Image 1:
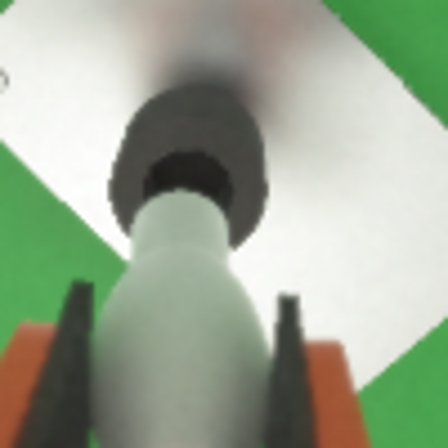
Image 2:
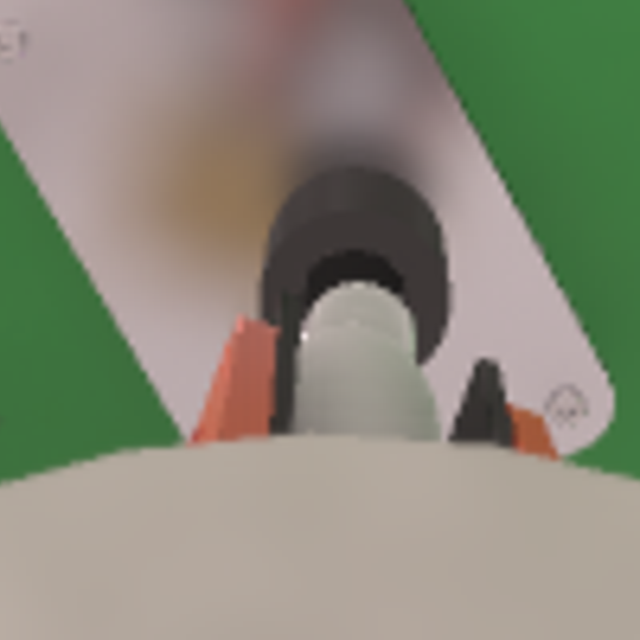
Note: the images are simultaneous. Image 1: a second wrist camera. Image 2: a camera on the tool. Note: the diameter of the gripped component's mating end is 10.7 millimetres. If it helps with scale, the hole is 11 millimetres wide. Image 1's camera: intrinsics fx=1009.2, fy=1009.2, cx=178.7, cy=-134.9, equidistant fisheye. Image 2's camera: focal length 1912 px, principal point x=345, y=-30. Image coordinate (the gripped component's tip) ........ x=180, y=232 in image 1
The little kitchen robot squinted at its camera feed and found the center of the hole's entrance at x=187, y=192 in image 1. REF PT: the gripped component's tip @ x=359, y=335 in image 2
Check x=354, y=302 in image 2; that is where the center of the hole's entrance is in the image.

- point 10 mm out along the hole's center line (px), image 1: x=183, y=222
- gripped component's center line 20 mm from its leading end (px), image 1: x=179, y=320
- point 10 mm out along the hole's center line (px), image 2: x=353, y=338
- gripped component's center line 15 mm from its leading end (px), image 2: x=352, y=387
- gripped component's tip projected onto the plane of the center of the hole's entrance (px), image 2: x=360, y=295
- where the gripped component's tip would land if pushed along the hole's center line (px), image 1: x=184, y=198
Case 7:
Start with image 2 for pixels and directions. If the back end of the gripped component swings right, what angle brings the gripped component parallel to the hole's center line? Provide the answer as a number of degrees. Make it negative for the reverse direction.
+2
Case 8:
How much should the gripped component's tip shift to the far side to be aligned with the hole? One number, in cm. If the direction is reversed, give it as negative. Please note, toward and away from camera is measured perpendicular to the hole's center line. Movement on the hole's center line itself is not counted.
+0.07
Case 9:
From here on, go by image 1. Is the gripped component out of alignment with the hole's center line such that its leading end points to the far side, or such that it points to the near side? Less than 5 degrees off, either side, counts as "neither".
neither
